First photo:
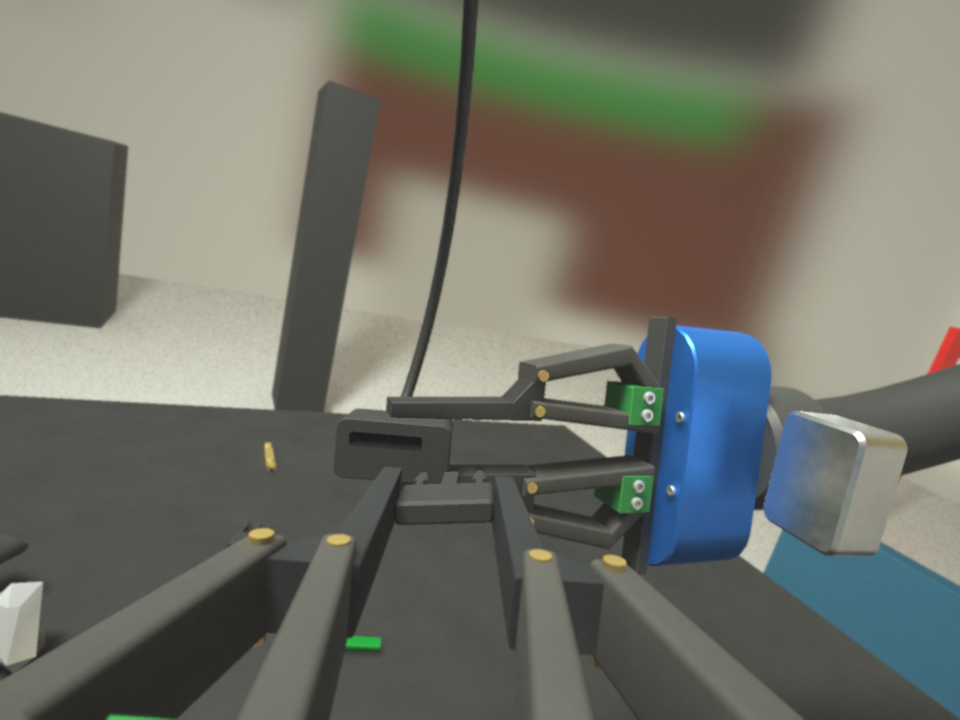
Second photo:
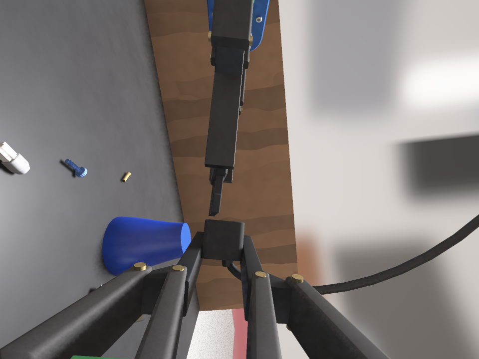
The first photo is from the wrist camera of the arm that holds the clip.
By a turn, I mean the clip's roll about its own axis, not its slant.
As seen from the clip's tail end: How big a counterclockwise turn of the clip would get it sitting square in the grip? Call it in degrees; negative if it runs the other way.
-7.2
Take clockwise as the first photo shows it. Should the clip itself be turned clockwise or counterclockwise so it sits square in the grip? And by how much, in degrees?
7.2° clockwise
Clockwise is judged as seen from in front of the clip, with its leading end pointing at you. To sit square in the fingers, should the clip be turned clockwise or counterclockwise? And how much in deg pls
7.2° counterclockwise
